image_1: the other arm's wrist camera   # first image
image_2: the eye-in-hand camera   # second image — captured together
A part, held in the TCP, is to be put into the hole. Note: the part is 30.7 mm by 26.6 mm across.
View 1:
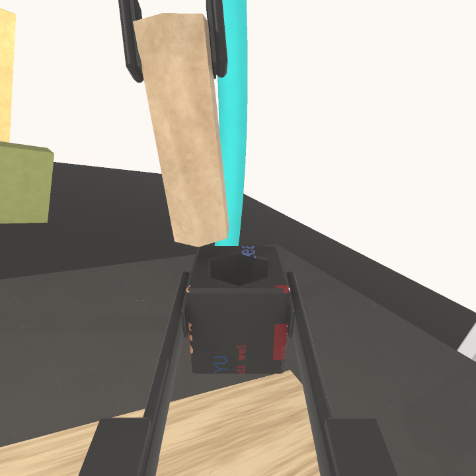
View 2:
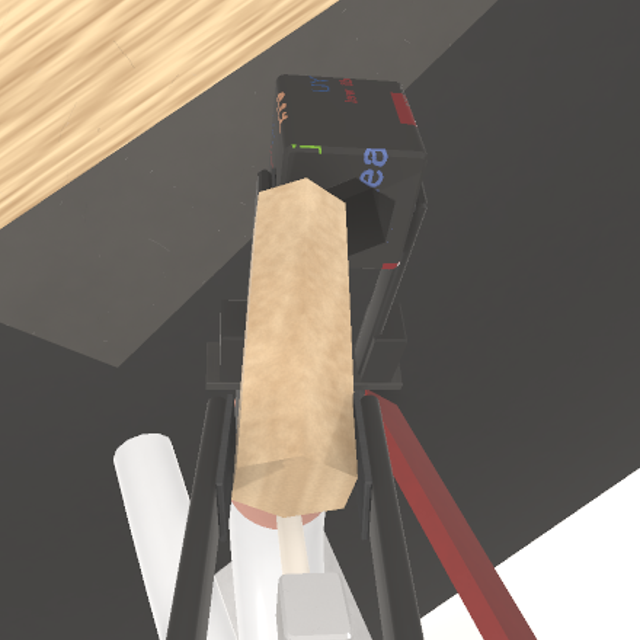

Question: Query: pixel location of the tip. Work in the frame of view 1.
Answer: [202, 233]
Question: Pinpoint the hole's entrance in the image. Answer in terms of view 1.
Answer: [239, 266]
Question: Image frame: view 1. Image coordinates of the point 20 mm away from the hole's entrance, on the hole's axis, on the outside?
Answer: [239, 229]
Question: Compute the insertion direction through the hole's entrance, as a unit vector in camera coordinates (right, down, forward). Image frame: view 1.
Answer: [0.00, 0.93, 0.37]
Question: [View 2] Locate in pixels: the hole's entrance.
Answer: [347, 222]
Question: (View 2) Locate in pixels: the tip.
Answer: [298, 216]
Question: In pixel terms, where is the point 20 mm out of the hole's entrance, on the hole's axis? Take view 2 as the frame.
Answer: [354, 261]
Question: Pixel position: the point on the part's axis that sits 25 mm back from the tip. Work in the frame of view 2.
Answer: [297, 274]
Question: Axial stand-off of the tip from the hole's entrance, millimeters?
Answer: 13.3 mm
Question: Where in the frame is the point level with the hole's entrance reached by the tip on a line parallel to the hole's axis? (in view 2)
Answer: [295, 191]
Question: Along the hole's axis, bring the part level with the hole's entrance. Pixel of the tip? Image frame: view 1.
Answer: [203, 256]
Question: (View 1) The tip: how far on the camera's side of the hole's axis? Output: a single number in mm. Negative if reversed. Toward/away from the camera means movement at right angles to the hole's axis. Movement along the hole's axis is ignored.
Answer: -13.0
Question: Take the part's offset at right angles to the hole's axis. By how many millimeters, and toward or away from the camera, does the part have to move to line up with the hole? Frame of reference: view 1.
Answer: 13.0 mm toward the camera.
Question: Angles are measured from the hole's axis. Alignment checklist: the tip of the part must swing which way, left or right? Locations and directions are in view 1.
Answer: left
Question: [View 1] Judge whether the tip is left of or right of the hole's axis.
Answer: left
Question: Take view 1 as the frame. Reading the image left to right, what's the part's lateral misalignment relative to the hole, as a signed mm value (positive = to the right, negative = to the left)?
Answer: -18.1 mm
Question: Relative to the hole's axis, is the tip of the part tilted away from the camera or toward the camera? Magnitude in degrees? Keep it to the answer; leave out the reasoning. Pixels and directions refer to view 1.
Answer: 3° away
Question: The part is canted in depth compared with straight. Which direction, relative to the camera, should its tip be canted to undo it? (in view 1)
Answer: Toward the camera
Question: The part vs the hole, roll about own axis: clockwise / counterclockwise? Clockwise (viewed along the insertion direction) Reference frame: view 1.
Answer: clockwise
